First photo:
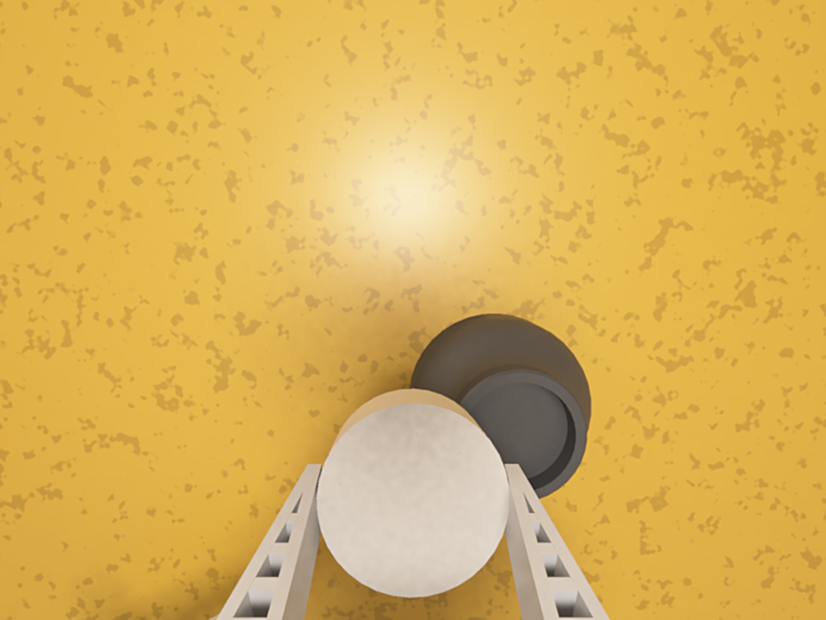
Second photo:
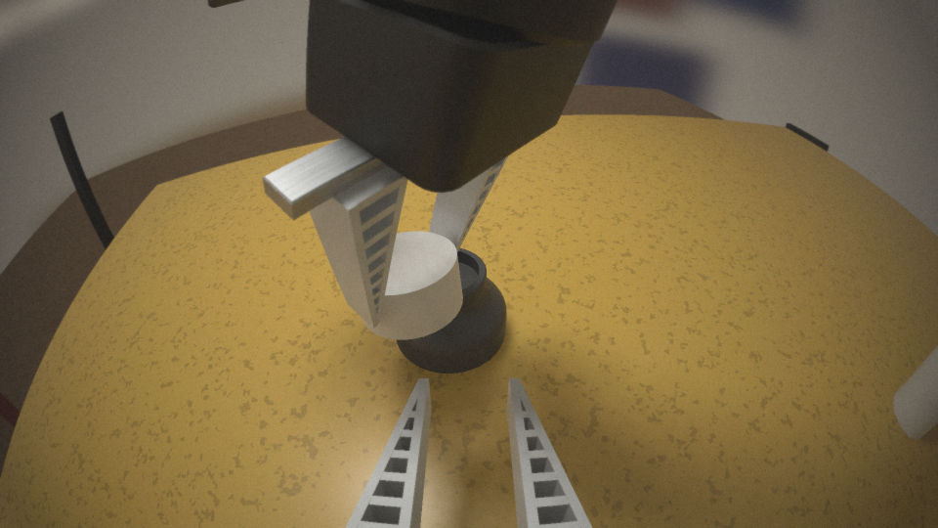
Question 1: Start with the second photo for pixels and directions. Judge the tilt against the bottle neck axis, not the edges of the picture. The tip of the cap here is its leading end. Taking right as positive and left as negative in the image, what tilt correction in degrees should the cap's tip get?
-4°
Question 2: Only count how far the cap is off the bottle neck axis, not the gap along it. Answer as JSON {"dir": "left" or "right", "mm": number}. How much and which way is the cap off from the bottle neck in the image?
{"dir": "left", "mm": 22}
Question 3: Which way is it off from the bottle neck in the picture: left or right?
Left
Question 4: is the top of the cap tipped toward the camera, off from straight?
no
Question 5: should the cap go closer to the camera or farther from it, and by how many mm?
farther from the camera, 34 mm
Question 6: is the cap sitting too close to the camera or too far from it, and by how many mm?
too close to the camera, 34 mm
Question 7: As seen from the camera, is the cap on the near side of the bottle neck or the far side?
near
